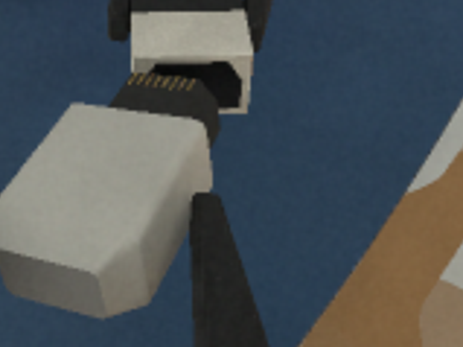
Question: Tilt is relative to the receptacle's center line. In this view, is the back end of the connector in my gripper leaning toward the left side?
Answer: Yes
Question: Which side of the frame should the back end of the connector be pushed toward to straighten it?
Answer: Right
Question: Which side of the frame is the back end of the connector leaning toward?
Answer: Left
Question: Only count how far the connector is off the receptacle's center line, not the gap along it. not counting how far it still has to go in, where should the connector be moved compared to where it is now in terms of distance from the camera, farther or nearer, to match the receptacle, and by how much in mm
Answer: farther, 2 mm
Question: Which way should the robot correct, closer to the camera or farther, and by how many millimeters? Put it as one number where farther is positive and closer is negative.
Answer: +2 mm
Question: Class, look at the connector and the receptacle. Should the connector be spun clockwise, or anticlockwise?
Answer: clockwise
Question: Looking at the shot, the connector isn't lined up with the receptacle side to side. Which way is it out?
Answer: Left
